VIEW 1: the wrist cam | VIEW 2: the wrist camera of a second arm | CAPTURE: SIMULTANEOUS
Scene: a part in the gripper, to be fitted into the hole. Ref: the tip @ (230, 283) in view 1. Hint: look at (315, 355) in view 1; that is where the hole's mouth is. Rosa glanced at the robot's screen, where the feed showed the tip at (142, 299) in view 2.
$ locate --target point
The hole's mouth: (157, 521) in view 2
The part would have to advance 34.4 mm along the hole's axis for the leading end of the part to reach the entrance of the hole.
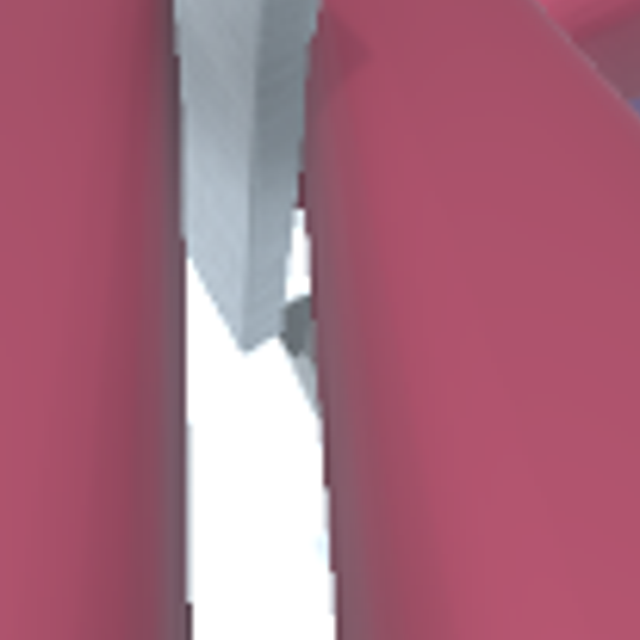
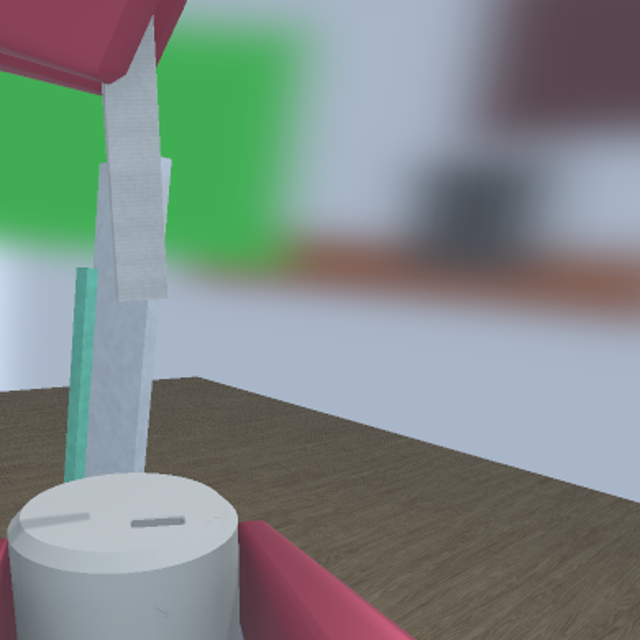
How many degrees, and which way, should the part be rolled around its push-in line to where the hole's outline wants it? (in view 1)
5° clockwise.
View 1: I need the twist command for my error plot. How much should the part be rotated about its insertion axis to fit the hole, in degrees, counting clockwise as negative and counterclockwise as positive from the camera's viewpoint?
-5°
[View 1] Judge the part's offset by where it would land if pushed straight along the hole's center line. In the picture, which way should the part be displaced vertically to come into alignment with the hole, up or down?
Up
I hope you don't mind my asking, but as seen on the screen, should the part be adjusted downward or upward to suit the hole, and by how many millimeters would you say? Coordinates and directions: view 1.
Upward, 3 mm
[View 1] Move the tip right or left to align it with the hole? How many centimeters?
right, 0.6 cm
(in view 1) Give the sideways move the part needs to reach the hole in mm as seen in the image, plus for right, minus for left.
+6 mm
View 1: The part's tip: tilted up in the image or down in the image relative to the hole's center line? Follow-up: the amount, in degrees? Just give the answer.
0°
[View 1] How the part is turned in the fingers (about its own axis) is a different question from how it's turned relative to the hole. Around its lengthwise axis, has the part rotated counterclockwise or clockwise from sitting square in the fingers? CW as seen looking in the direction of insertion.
counterclockwise
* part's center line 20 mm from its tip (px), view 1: (233, 190)
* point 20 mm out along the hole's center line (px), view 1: (323, 286)
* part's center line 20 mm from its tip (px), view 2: (133, 166)
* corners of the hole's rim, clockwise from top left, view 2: (130, 519), (182, 515), (184, 523), (131, 527)
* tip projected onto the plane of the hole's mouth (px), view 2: (151, 505)
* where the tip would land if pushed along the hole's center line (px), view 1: (232, 404)
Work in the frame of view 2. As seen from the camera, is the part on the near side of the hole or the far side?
far
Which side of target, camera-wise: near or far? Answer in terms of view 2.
Far.
